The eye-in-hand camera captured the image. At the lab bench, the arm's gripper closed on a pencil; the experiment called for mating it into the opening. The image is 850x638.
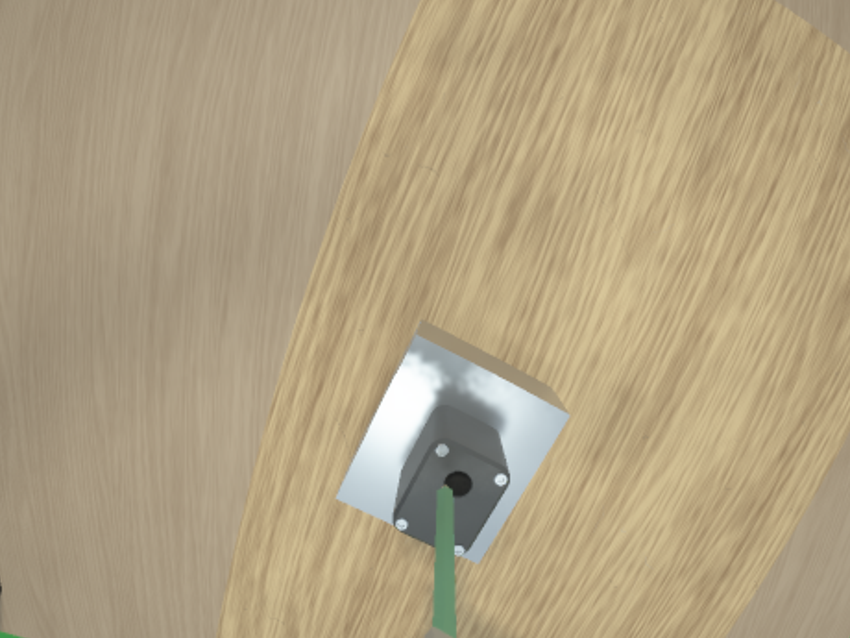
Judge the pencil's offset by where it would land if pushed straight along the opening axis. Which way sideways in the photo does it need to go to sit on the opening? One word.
right
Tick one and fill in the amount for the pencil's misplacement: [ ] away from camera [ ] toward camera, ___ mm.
Toward camera, 5.3 mm
